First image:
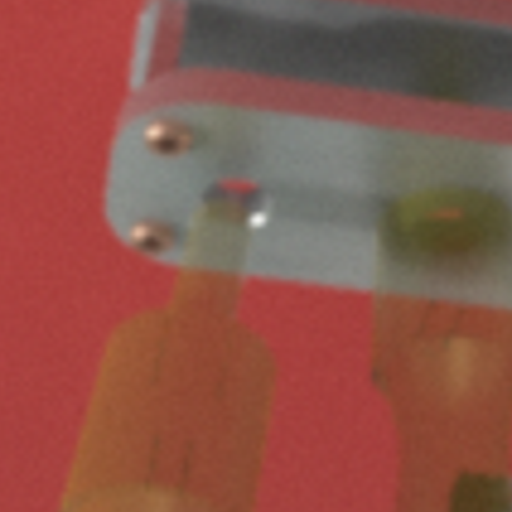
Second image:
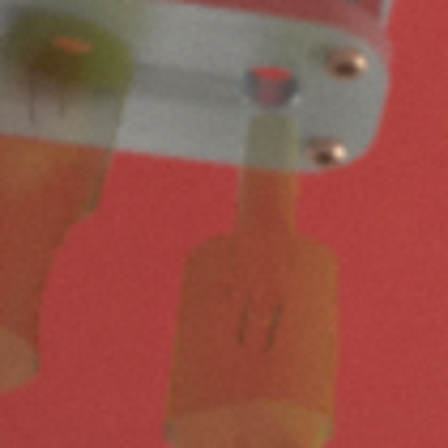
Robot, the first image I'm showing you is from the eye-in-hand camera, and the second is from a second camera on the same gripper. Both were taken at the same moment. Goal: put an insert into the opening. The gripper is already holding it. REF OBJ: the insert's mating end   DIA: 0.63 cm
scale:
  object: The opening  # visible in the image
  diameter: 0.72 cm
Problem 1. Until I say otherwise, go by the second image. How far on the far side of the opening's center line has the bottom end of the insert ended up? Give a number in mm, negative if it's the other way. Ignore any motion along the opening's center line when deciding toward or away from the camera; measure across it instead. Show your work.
The second image: leading end at x=271, y=127, opening at x=268, y=88
The first image: leading end at x=224, y=219, opening at x=235, y=203
Let g be the gap along the axis, d the offset away from the second image's camera, and s the offset to the right in the second image
s ≈ 1.2 mm
In the second image it looks 4.3 mm out along the axis: 0.78 g + 0.63 d = 4.3
In the first image it looks 1.6 mm out along the axis: 0.8 g - 0.59 d - 0.04 s = 1.6
Solving: g = 3.7 mm, d = 2.2 mm
So: 2.2
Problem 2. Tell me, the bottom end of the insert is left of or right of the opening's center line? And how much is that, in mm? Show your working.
Leading end at x=271, y=127, opening at x=268, y=88
Gap along the axis ≈ 3.7 mm
Pushed straight in, it lands at x=276, y=101
Its miss has a component of 10.0 px right
Scale that way ≈ 8.61 px/mm
Offset = 10.0 / 8.61 = 1.2 mm
So: right, 1.2 mm
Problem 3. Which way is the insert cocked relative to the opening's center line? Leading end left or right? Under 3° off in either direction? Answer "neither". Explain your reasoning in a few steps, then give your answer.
Leading end at x=271, y=127
30 mm back along its center line: x=251, y=392
If it were straight, that would be at x=229, y=381
The difference has a component of 24.5 px right
At about 10.45 px/mm, that's 24.5 / 10.45 = 2.3 mm
Its tail end leans asin(2.3 / 30) = 4° that way, so its leading end points left
So: left
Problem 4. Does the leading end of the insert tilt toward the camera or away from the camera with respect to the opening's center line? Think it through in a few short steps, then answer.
If it were straight, the insert would be seen about 53° from end-on
It's seen about 57° from end-on
Its tail end leans 57 - 53 = 4° away from the camera, so its leading end points toward the camera
So: toward
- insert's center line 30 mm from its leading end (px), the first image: x=162, y=495
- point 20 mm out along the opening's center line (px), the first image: x=215, y=378
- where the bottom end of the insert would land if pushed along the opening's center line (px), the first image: x=227, y=189
